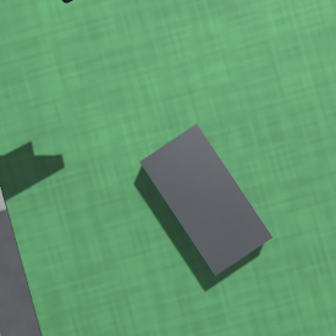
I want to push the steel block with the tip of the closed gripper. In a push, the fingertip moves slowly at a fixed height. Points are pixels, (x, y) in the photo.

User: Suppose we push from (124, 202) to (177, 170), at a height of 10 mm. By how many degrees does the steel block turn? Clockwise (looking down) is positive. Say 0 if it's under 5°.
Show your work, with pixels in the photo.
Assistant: In the photo, it goes mostly right.
The center of mass is at (205, 197).
The push's line passes above the center of mass.
Pushing right, above the center of mass, turns it clockwise.
Answer: 21
